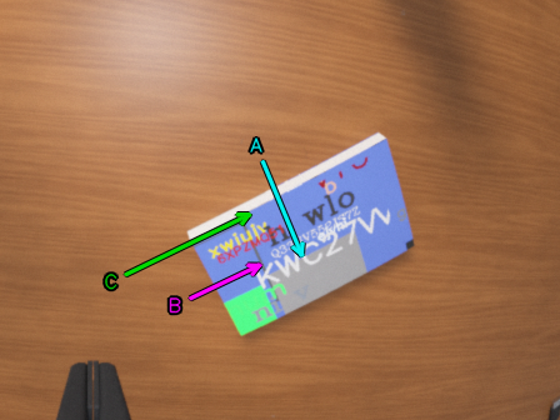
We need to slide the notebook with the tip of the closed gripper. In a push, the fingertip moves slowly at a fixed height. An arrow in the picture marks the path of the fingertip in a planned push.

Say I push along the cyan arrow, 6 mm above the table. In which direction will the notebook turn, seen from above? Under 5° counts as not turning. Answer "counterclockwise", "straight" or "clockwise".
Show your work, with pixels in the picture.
The push goes from (263, 161) to (301, 254).
In the picture, it goes mostly down.
The center of mass is at (309, 239).
The push's line passes left of the center of mass.
Pushing down, left of the center of mass, turns it counterclockwise.
Answer: counterclockwise
